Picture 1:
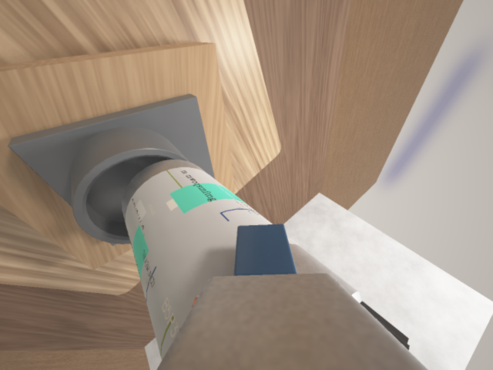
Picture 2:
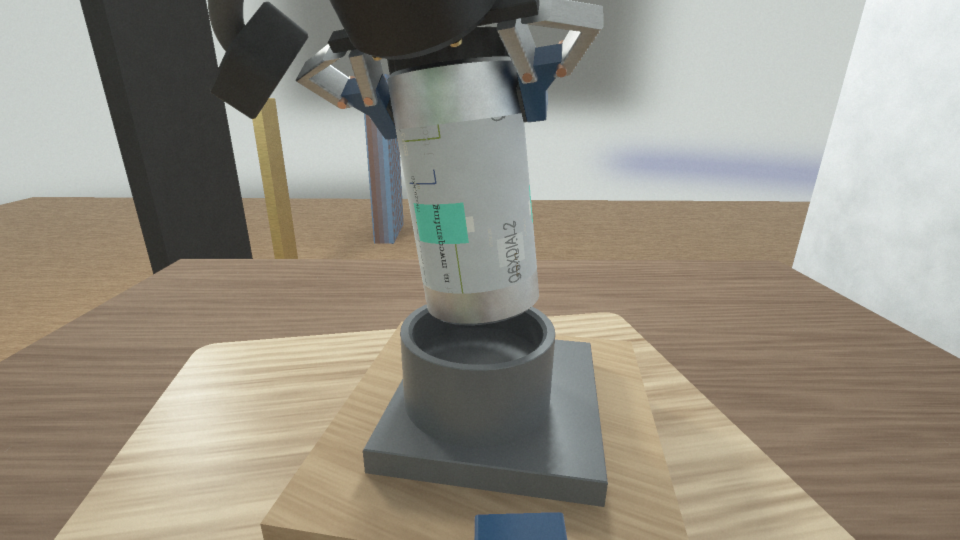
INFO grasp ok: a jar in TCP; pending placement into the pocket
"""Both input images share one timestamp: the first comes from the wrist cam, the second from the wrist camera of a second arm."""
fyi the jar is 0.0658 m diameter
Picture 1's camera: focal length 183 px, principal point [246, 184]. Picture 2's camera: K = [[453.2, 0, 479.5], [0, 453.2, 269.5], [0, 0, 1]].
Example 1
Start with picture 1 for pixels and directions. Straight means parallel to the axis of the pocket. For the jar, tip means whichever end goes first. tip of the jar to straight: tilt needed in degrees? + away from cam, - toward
-8°
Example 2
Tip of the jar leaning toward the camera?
No
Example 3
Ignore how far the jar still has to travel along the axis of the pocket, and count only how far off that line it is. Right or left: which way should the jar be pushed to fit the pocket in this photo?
It should be pushed to the left.
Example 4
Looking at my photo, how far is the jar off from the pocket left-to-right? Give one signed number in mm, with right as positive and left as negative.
+14.8 mm
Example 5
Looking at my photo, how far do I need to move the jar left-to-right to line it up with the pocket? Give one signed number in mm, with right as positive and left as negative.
-14.8 mm
